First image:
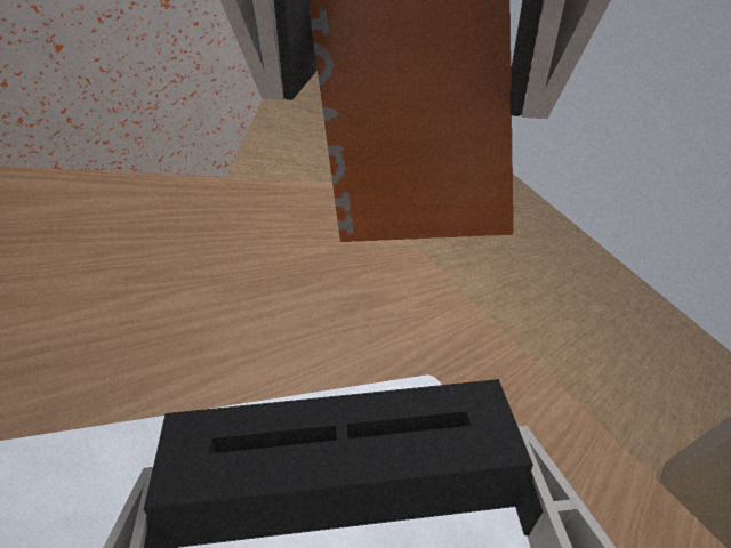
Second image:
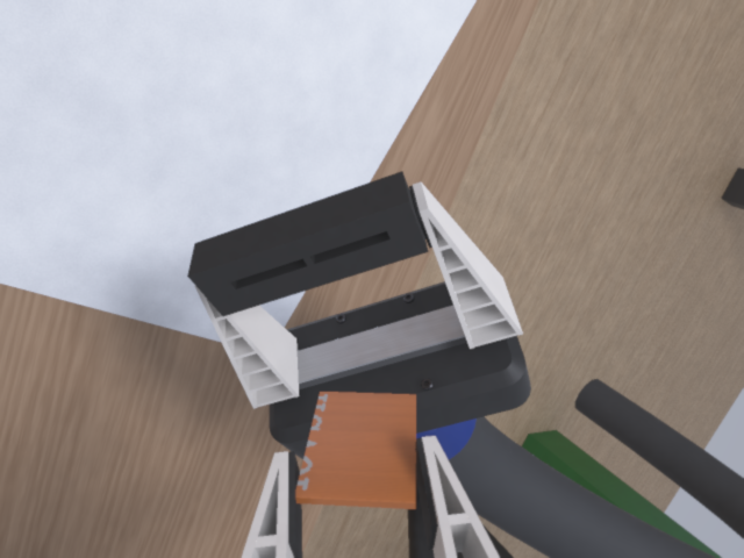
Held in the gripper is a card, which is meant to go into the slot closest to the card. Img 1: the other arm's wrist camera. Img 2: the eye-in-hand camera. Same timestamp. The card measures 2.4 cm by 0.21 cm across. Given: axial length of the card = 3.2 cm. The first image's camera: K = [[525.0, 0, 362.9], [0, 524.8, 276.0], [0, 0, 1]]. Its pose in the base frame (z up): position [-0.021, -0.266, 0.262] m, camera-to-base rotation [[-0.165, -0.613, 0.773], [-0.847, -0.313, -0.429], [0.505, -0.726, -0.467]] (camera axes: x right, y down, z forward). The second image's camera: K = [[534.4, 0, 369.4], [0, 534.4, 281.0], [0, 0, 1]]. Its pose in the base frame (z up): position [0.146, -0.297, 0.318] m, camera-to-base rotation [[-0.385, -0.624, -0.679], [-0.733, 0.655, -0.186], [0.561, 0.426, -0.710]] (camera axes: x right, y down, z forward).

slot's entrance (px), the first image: (408, 424)
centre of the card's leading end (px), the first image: (424, 236)
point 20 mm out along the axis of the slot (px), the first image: (411, 358)
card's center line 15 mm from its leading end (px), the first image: (415, 126)
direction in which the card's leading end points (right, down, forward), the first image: [0.11, 0.93, 0.34]
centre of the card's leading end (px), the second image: (367, 395)
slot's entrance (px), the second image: (349, 247)
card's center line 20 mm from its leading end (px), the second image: (360, 457)
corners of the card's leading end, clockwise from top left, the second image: (320, 390), (416, 394), (416, 400), (320, 397)
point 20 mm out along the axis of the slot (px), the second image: (354, 294)
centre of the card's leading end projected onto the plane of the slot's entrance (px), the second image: (354, 258)
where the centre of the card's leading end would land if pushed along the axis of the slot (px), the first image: (411, 445)

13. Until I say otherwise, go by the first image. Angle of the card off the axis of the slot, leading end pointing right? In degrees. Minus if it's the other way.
7

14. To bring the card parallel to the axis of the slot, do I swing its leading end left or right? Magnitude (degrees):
7° left

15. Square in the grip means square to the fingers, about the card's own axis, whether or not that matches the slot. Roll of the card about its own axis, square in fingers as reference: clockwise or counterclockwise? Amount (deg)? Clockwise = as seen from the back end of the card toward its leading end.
2° clockwise

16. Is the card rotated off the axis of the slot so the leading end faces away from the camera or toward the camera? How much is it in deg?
18° toward

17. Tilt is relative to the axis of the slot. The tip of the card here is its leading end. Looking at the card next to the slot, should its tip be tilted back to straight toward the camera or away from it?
Its tip should be tilted back away from the camera.

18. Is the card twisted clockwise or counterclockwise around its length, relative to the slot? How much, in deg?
18° clockwise

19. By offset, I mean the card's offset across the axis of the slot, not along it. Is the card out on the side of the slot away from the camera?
No

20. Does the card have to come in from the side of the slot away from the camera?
No

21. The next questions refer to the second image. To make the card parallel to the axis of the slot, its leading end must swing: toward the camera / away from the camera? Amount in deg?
17° toward

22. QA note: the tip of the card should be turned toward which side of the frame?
Left
